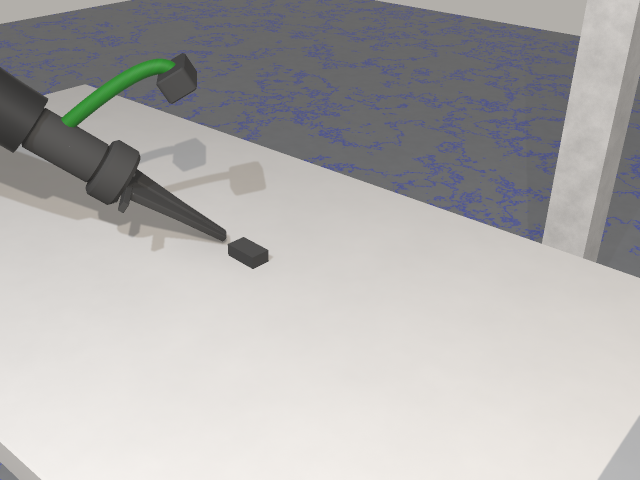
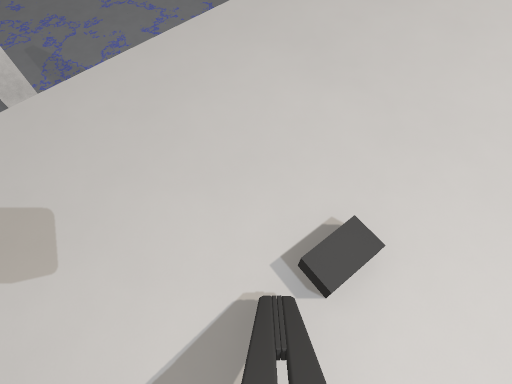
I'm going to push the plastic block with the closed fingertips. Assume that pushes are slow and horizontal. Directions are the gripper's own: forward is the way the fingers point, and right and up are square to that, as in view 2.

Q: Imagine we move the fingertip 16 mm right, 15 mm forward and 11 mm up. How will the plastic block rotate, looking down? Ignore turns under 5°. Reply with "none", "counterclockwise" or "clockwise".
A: clockwise
